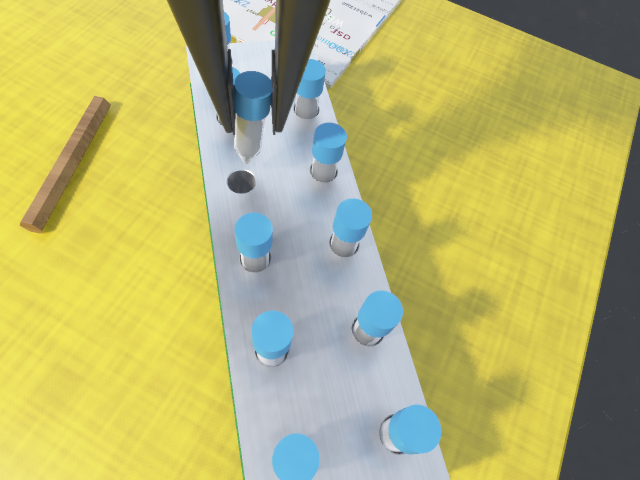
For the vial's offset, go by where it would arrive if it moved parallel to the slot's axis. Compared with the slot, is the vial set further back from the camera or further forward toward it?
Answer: Further back
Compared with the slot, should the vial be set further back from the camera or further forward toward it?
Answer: Further forward
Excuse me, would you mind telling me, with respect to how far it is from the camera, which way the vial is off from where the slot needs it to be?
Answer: Too far from the camera
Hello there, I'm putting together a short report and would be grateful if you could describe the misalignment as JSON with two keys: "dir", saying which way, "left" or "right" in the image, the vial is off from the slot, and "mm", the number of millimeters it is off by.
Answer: {"dir": "right", "mm": 3}
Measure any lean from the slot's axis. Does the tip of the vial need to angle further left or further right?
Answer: Further right
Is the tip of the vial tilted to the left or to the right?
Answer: The tip is tilted to the left.
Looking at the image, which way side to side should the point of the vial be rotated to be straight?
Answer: Right
